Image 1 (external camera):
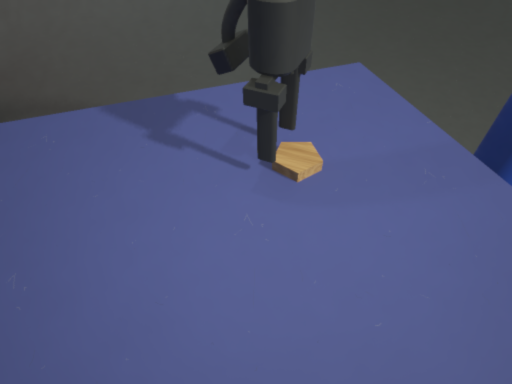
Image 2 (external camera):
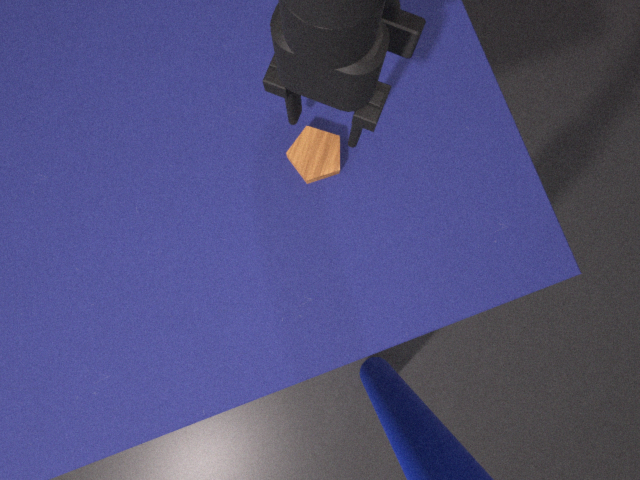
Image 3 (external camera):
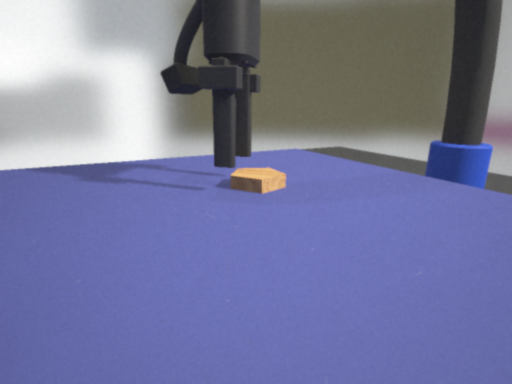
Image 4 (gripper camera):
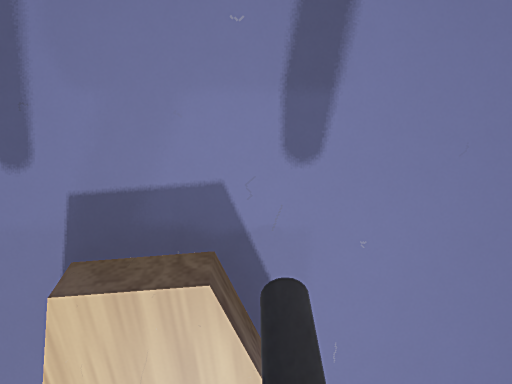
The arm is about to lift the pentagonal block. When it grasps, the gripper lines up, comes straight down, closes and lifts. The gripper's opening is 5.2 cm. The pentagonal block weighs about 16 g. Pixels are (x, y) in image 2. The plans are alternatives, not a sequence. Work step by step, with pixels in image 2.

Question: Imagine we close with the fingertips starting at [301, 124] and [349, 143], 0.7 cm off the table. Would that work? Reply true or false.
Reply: Way in: clear.
The fingers overlap it by 0.6 cm from their tips.
Width at the pads: 3.7 cm
Once gripped, the pads press on it about 20° from head-on.
Weight: about 16 g
Center of mass: [315, 155], 2.0 cm horizontally from the middle of where it's gripped
The pads can hold that.
Answer: true

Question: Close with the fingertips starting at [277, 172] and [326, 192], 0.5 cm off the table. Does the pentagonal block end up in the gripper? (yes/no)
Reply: Way in: clear.
The fingers overlap it by 0.9 cm from their tips.
They only catch its edge, so the first finger pushes it aside.
Answer: no

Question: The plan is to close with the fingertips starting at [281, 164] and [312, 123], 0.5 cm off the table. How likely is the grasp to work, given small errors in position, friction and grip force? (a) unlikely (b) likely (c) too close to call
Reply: Way in: clear.
The fingers overlap it by 0.9 cm from their tips.
Width at the pads: 3.8 cm
Once gripped, the pads press on it about 20° from head-on.
Weight: about 16 g
Center of mass: [315, 155], 2.0 cm horizontally from the middle of where it's gripped
The pads can hold that.
Answer: b

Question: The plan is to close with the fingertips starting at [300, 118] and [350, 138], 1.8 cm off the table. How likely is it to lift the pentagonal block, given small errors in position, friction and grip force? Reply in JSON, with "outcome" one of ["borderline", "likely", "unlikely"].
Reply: Way in: clear.
Between the pads: nothing. They close 0.4 cm short of it.
Answer: {"outcome": "unlikely"}

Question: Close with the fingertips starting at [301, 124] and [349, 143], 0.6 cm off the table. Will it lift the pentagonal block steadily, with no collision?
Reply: Way in: clear.
The fingers overlap it by 0.7 cm from their tips.
Width at the pads: 3.7 cm
Once gripped, the pads press on it about 20° from head-on.
Weight: about 16 g
Center of mass: [315, 155], 2.0 cm horizontally from the middle of where it's gripped
The pads can hold that.
Answer: Yes.

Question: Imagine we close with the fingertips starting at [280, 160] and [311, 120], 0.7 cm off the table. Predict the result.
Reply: Way in: clear.
The fingers overlap it by 0.7 cm from their tips.
Width at the pads: 3.6 cm
Once gripped, the pads press on it about 20° from head-on.
Weight: about 16 g
Center of mass: [315, 155], 2.0 cm horizontally from the middle of where it's gripped
The pads can hold that.
Answer: It's held firmly, and lifts cleanly.

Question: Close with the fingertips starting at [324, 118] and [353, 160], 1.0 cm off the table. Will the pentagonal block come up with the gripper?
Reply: Way in: clear.
The fingers overlap it by 0.4 cm from their tips.
They only catch its edge, so the first finger pushes it aside.
Answer: No

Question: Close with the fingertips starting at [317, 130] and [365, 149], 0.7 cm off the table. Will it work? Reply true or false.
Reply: Way in: a finger hits the pentagonal block at [307, 130].
Answer: false
